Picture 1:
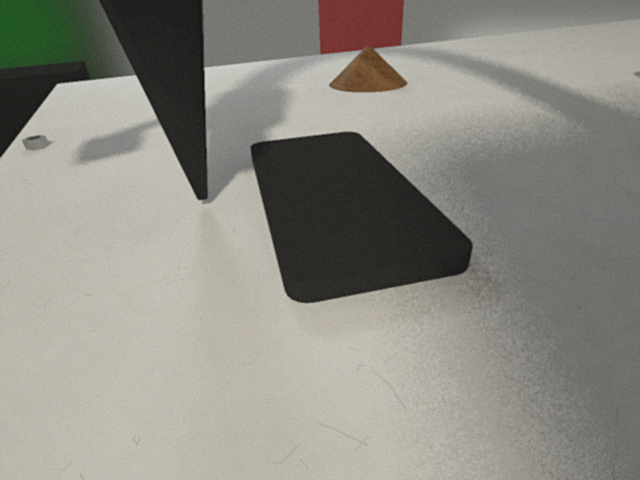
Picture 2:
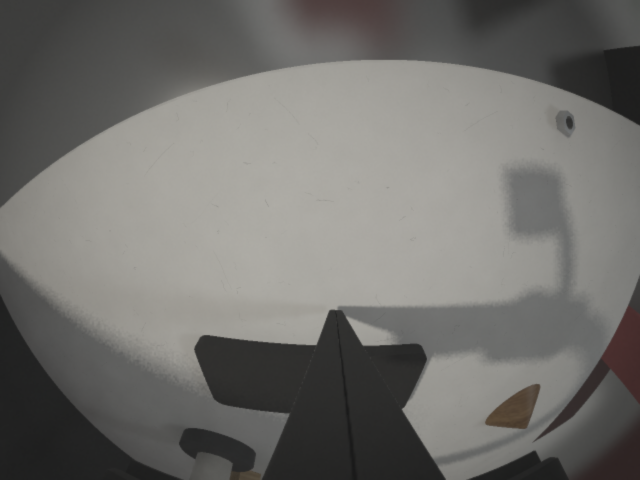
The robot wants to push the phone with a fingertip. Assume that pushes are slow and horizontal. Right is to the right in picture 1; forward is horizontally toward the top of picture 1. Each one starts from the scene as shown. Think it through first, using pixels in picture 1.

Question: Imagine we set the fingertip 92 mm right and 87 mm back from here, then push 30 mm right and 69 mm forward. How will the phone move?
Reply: Center of mass: [333, 190]
Path: [433, 316] to [465, 204]
Looking along the push, its line passes 61 mm right of the center of mass.
Pushing on the right turns it counterclockwise.
Answer: It slides, and turns counterclockwise by about 25° (seen from above).

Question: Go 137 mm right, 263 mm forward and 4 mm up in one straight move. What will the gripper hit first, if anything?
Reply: Path of the gripper's tip: [203, 197] to [396, 73]
Height above the table: 4 mm to 8 mm
After 39 mm, a finger hits the phone at [253, 158].
Answer: The phone

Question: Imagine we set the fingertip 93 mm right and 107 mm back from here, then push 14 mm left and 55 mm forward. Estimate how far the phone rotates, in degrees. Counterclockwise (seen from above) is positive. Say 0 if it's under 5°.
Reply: Center of mass: [333, 190]
Path: [458, 371] to [377, 251]
Looking along the push, its line passes 2 mm right of the center of mass.
That leaves almost no lever to turn it.
Answer: 0

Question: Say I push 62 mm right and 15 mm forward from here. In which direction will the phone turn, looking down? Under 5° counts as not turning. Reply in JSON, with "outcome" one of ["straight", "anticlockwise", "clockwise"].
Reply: Center of mass: [333, 190]
Path: [203, 197] to [329, 179]
Looking along the push, its line passes 13 mm left of the center of mass.
Pushing on the left turns it clockwise.
Answer: {"outcome": "clockwise"}

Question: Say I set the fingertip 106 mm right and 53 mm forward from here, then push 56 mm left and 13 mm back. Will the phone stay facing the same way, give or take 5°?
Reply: Center of mass: [333, 190]
Path: [401, 149] to [307, 162]
Looking along the push, its line passes 40 mm right of the center of mass.
Pushing on the right turns it counterclockwise.
Answer: No

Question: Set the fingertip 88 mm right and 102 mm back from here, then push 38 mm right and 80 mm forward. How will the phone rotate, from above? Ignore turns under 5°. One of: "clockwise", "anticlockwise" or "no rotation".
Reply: Center of mass: [333, 190]
Path: [431, 356] to [475, 209]
Looking along the push, its line passes 66 mm right of the center of mass.
Pushing on the right turns it counterclockwise.
Answer: anticlockwise

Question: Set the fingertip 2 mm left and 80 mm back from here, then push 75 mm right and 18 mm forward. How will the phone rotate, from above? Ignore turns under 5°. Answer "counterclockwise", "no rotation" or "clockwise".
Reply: Center of mass: [333, 190]
Path: [133, 309] to [362, 268]
Looking along the push, its line passes 64 mm right of the center of mass.
Pushing on the right turns it counterclockwise.
Answer: counterclockwise

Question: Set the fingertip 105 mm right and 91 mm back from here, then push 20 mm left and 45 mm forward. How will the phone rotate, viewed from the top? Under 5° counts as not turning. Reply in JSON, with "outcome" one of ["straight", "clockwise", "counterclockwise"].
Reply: Center of mass: [333, 190]
Path: [481, 323] to [390, 242]
Looking along the push, its line passes 1 mm left of the center of mass.
That leaves almost no lever to turn it.
Answer: {"outcome": "straight"}
